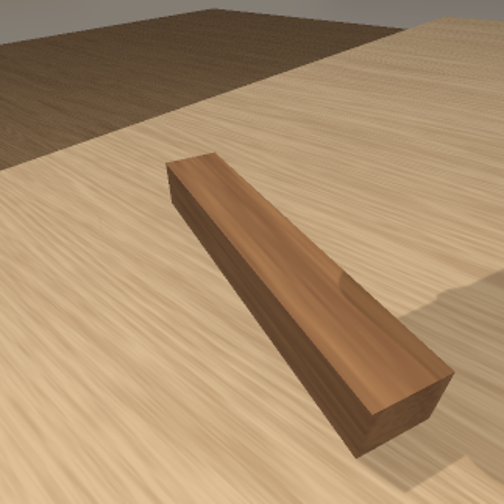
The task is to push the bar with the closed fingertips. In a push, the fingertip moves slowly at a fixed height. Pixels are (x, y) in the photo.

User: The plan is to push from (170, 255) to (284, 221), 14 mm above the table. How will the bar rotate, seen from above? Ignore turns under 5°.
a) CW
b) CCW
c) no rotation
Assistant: a
